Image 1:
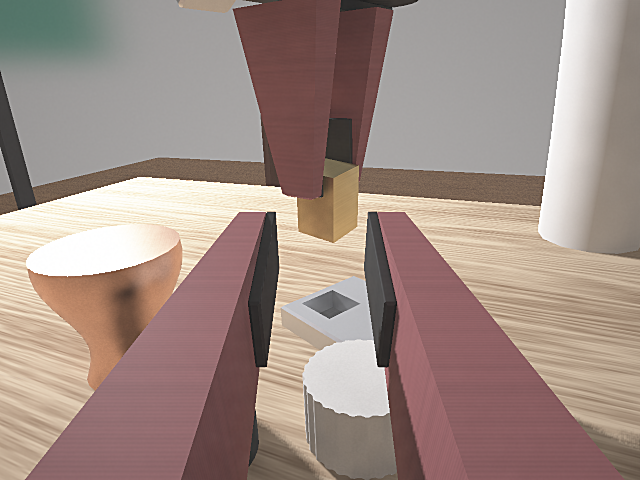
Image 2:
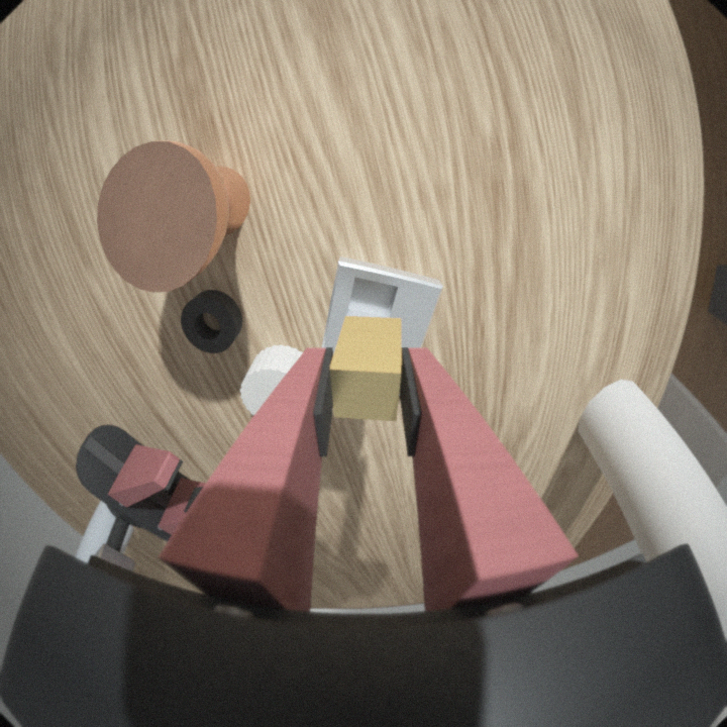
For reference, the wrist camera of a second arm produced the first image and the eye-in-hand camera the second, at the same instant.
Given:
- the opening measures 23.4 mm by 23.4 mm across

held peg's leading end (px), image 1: (328, 229)
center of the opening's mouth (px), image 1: (330, 303)
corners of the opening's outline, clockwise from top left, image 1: (301, 303), (332, 289), (360, 303), (329, 318)
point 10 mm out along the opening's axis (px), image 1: (330, 287)
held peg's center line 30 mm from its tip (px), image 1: (327, 174)
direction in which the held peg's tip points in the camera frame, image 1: [0.02, 0.88, 0.47]
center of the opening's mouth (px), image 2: (371, 301)
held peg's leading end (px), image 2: (373, 340)
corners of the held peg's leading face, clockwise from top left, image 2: (345, 315), (401, 318), (398, 362), (347, 360)
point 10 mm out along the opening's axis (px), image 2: (372, 308)
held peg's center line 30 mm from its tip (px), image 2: (366, 389)
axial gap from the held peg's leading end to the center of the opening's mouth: 44.0 mm
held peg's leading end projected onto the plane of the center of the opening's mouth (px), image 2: (371, 301)
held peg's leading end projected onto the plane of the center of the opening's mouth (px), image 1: (330, 303)
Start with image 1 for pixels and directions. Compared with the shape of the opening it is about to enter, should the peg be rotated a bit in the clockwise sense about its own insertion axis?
Yes
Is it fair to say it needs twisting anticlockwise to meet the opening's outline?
No
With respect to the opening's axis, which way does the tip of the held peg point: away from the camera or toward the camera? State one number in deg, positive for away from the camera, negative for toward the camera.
+8
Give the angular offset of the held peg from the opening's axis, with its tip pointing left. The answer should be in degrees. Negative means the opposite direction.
+1
